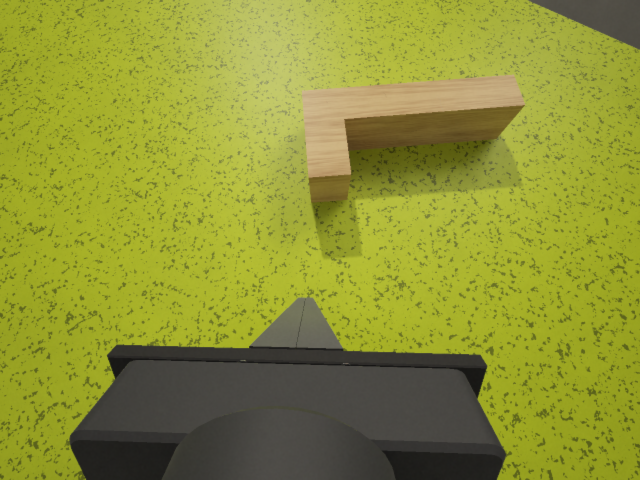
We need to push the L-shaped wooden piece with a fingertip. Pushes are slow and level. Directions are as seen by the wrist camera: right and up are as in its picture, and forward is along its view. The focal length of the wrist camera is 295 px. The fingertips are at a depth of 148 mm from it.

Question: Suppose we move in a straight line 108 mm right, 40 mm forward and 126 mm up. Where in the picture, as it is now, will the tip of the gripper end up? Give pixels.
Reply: [478, 91]

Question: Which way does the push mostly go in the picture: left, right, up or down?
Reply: up

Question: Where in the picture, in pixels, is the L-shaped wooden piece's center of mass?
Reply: [388, 126]

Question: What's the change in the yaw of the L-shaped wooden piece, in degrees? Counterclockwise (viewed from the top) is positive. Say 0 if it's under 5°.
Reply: 18

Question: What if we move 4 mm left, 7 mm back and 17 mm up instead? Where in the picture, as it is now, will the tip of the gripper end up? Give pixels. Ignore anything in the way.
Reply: [297, 269]

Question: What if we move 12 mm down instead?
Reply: [305, 325]

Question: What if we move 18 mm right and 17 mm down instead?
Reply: [341, 335]

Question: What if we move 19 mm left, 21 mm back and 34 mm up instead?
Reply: [259, 232]
